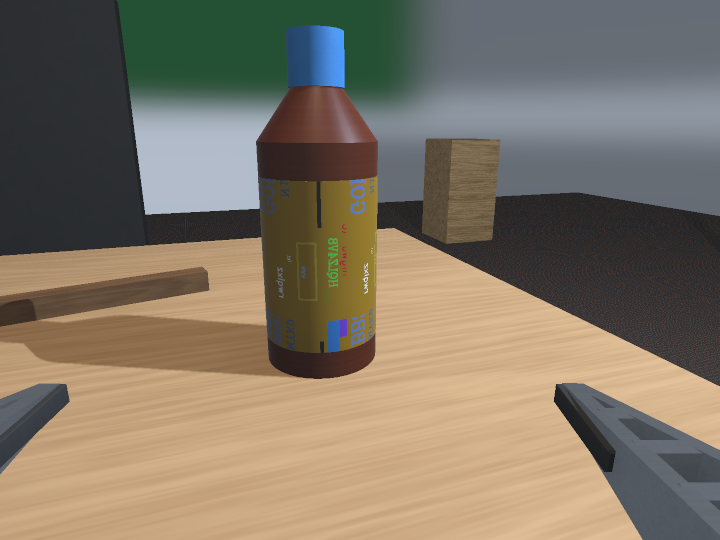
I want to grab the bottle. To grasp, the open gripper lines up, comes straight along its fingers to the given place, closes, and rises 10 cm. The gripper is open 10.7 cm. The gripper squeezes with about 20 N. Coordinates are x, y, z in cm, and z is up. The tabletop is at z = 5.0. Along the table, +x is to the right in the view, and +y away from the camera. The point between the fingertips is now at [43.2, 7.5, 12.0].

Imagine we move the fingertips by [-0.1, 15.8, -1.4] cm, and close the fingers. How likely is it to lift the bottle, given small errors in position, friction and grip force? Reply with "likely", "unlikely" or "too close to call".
likely

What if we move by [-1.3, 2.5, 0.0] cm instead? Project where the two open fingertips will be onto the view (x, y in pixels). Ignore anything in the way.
[75, 342] and [469, 342]

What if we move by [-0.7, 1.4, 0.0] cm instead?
[73, 362] and [503, 362]
